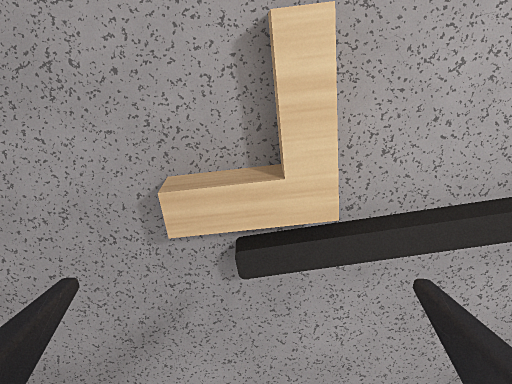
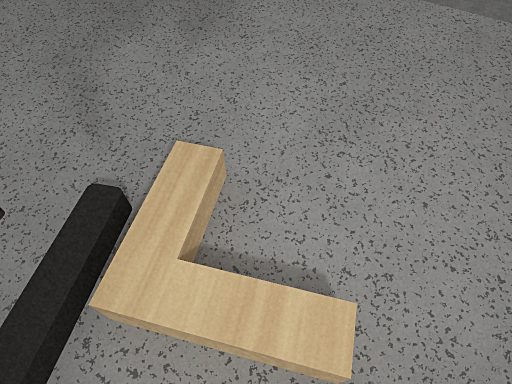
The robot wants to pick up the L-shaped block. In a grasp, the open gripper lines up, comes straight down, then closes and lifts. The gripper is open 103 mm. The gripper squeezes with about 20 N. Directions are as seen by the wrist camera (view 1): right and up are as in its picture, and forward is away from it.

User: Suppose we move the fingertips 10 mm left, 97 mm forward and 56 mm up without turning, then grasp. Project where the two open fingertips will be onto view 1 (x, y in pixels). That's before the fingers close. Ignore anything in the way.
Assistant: (146, 144) and (322, 146)

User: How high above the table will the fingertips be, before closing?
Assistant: 10 mm

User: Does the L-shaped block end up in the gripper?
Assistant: No.
